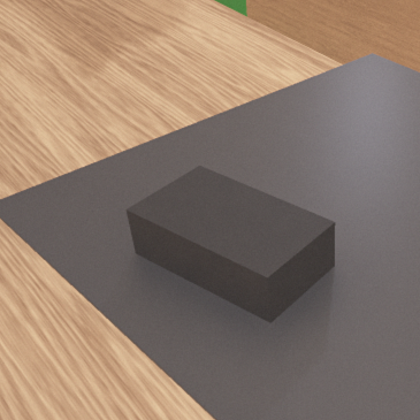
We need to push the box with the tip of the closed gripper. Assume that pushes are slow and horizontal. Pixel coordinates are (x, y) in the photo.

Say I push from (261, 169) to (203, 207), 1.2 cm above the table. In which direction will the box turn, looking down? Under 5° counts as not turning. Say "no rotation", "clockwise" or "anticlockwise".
anticlockwise
